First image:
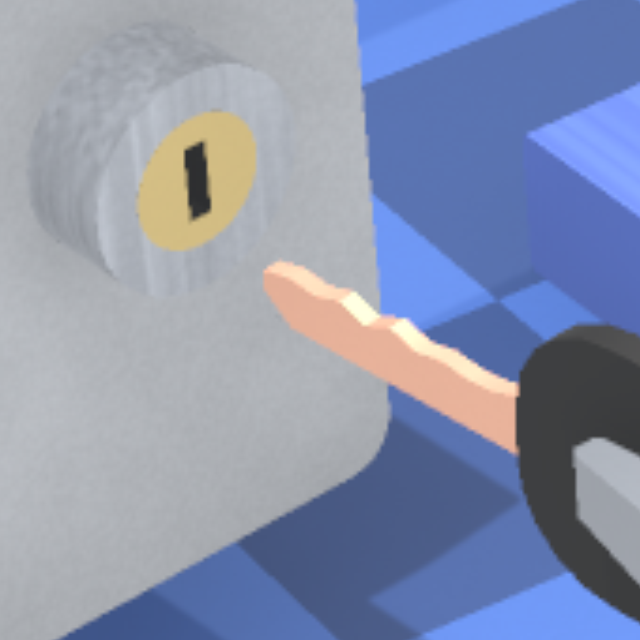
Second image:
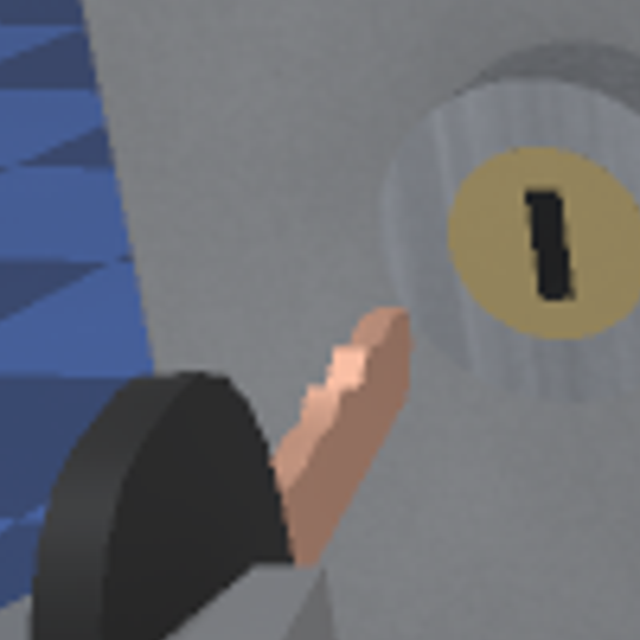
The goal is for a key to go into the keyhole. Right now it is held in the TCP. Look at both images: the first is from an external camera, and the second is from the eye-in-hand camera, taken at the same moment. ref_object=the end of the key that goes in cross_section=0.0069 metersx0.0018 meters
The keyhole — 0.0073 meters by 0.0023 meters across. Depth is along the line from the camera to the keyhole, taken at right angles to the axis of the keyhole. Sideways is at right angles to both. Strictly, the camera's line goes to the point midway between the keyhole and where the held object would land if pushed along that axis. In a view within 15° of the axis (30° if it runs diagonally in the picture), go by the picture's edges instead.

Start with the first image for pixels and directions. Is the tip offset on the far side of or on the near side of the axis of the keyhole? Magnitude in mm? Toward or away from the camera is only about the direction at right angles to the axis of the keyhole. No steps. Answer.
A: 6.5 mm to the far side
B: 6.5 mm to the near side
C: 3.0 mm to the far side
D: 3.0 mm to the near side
D

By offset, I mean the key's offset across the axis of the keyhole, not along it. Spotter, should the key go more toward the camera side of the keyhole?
No

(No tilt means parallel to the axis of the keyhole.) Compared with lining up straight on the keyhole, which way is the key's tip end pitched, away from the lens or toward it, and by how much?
Toward the lens, 7°

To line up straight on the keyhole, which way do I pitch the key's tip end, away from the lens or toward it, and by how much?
Away from the lens, 7°

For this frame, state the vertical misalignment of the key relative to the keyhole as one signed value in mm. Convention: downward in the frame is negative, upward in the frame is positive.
-3.4 mm

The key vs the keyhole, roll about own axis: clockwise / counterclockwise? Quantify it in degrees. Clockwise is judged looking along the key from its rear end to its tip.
1° clockwise
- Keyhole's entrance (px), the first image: x=197, y=181
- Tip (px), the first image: x=271, y=275
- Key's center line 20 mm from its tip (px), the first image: x=449, y=374
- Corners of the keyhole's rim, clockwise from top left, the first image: x=182, y=150, x=204, y=139, x=211, y=211, x=190, y=222
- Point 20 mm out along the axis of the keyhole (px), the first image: x=349, y=275
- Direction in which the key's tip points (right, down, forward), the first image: [-0.69, -0.40, 0.61]
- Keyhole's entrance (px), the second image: x=550, y=244
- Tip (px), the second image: x=393, y=324
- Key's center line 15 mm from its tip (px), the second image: x=329, y=432
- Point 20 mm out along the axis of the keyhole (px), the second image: x=445, y=351
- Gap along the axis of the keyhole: 15.5 mm
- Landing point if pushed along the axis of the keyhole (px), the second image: x=478, y=243
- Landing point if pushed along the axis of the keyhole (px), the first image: x=155, y=201
